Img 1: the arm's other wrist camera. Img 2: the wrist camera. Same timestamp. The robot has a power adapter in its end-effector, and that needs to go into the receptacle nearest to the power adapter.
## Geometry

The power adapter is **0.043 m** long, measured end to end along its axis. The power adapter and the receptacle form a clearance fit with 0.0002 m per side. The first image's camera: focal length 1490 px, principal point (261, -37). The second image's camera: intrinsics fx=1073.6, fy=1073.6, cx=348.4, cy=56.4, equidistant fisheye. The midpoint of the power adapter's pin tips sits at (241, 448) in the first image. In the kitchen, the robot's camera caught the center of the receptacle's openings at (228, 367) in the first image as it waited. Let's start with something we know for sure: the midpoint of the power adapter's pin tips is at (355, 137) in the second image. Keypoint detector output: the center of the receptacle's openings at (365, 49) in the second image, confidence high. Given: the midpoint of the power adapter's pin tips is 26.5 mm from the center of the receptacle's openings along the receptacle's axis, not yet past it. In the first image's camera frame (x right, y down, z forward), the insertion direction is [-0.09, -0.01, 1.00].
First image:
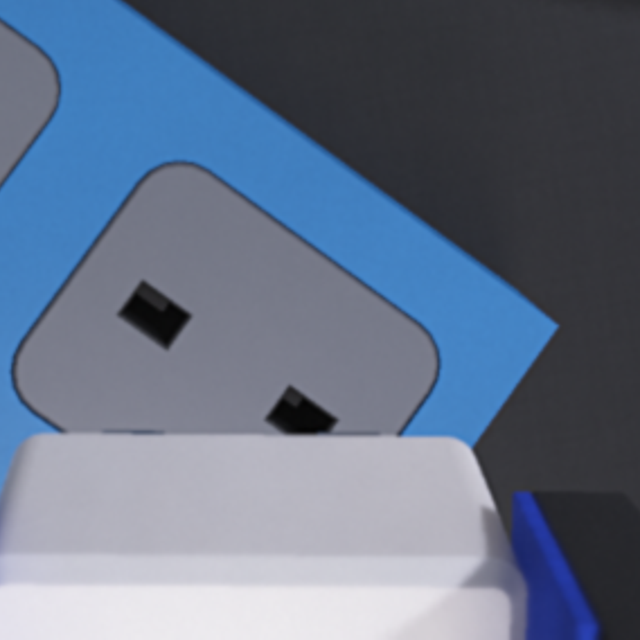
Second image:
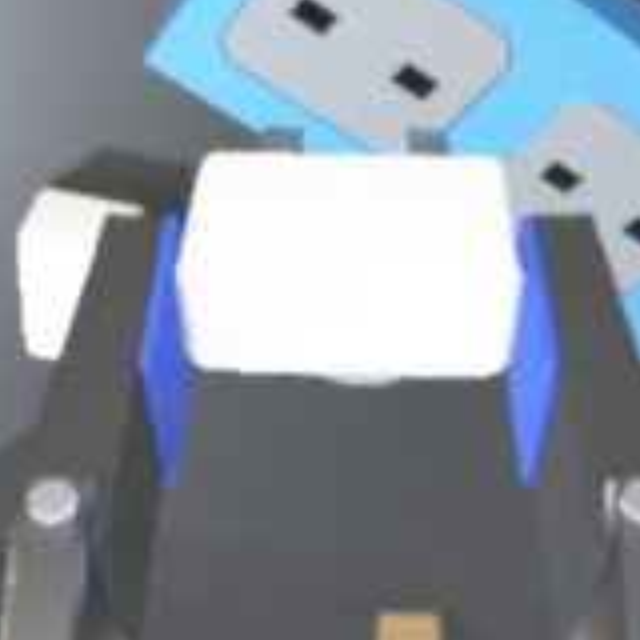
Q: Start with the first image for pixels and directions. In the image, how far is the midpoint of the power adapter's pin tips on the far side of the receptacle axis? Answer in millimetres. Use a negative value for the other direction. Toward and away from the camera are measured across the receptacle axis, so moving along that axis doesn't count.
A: 1

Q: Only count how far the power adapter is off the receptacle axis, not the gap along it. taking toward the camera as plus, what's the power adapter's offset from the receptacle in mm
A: -1 mm

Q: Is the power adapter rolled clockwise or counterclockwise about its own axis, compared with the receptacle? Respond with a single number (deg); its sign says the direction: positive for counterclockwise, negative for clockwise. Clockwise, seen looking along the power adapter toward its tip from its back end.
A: 35.6

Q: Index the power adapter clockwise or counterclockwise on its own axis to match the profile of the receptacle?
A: Clockwise

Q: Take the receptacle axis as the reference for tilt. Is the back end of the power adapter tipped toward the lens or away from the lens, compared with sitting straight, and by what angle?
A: Away from the lens, 3.4°

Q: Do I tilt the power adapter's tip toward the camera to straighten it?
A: No.

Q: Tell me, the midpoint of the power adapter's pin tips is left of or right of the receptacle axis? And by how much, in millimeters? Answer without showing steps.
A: Left, 1 mm

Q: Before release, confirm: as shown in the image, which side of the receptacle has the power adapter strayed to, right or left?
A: Left
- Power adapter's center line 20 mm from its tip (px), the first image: (243, 540)
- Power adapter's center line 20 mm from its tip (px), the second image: (352, 215)
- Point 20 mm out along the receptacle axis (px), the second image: (355, 116)
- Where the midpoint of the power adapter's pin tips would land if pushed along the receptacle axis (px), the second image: (368, 45)
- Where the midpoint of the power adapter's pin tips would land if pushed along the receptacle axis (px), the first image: (223, 375)

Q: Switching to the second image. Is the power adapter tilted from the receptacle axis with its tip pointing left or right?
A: Left

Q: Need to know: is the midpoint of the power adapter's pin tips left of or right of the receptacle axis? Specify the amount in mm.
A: Right, 1 mm
